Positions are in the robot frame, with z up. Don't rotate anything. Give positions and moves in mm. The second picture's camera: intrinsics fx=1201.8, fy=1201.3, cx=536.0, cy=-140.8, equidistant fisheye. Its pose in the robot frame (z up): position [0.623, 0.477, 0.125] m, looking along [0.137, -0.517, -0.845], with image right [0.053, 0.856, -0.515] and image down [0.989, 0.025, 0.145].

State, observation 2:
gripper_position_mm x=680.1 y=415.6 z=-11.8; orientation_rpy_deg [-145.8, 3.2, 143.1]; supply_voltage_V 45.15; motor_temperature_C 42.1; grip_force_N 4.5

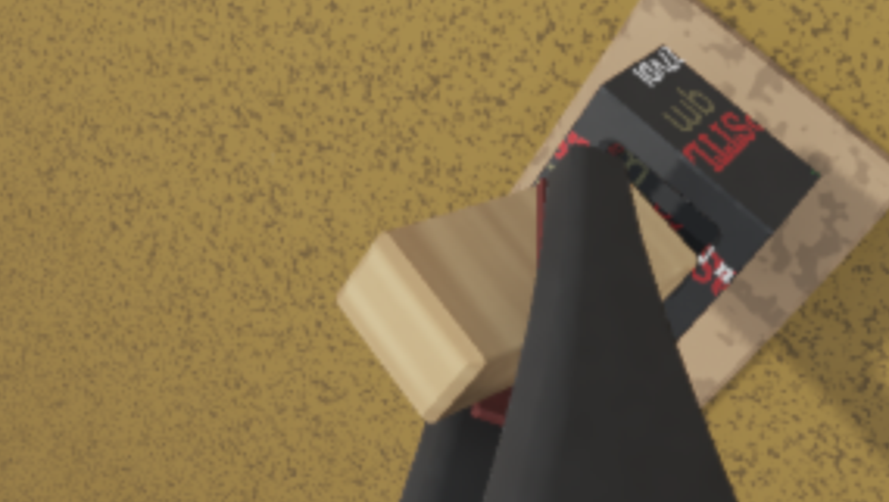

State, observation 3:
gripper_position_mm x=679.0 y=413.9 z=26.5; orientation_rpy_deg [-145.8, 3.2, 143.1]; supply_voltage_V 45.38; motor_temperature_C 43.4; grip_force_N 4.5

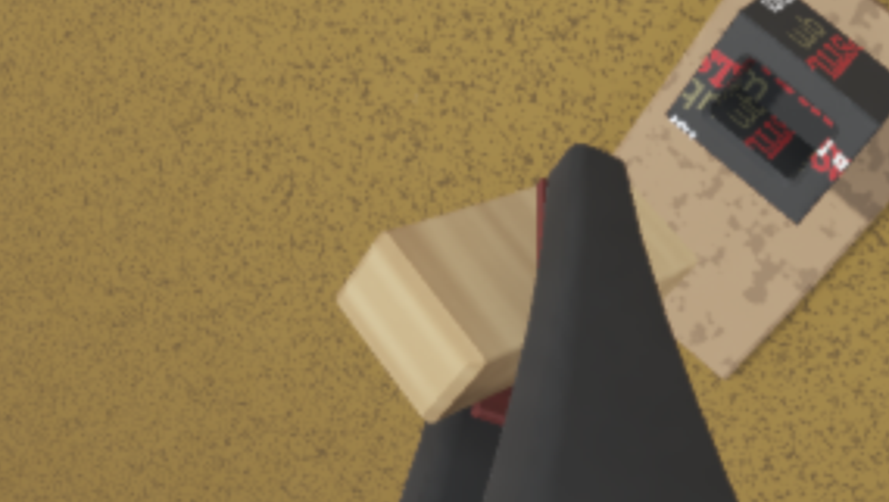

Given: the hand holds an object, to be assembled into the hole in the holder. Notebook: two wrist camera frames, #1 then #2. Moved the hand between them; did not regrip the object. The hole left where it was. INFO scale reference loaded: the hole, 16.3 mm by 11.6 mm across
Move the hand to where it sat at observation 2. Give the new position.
x=680.1 y=415.6 z=-11.8

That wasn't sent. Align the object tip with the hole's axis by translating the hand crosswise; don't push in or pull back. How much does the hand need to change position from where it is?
x=0.5 y=0.7 z=0.0
